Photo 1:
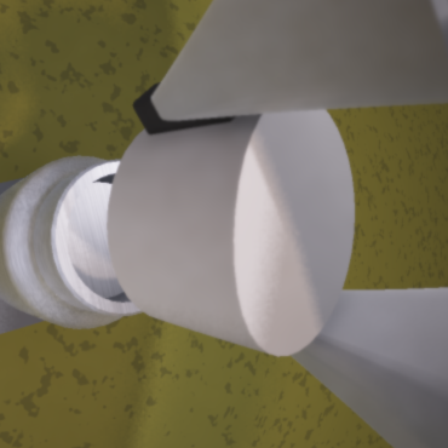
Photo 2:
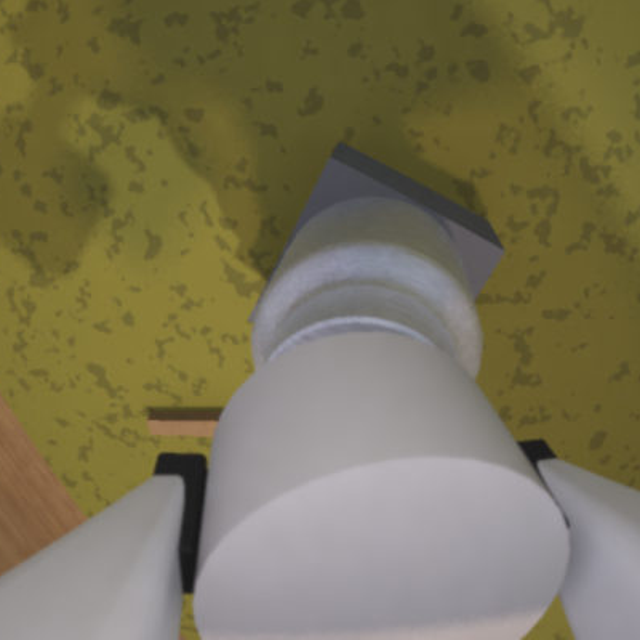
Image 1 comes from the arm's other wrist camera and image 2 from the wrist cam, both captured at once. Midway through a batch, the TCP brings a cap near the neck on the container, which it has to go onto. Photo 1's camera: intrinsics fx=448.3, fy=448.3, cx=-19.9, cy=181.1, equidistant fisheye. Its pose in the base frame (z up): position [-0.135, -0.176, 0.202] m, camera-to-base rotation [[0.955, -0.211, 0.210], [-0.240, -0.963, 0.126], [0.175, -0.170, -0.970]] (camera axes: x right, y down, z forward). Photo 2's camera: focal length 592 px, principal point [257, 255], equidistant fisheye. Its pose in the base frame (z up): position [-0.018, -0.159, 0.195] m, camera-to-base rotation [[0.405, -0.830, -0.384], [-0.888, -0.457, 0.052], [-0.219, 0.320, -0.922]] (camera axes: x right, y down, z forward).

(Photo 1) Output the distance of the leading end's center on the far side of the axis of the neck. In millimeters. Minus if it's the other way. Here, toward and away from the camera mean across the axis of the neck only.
4.6
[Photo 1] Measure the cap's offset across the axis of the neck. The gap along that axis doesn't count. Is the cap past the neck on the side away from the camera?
Yes
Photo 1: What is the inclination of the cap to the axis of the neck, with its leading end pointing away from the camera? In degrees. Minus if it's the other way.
-9
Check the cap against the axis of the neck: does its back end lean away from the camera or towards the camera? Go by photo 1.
away
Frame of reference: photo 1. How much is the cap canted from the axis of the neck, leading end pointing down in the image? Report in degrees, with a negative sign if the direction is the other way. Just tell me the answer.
-9
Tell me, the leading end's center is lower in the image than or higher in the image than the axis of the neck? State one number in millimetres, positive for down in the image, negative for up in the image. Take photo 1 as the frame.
-2.2
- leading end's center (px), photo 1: [187, 218]
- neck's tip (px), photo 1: [127, 237]
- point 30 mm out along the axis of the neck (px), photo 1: [197, 227]
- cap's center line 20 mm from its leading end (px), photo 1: [259, 222]
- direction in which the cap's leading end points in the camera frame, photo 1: [-0.34, 0.02, 0.94]
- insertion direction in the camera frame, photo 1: [-0.18, 0.17, 0.97]
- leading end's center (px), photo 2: [354, 460]
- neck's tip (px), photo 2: [357, 414]
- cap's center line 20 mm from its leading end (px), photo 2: [374, 546]
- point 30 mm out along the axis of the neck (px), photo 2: [342, 521]
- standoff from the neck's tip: 20.9 mm
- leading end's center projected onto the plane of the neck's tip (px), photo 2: [363, 393]
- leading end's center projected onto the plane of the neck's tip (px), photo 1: [140, 226]
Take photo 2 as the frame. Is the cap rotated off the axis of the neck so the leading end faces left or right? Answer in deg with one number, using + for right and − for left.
-13
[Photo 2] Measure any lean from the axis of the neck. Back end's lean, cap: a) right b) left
a
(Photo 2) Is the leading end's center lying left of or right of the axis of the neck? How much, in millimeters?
0.5 mm right
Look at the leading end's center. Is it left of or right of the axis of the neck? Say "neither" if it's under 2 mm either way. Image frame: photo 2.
neither
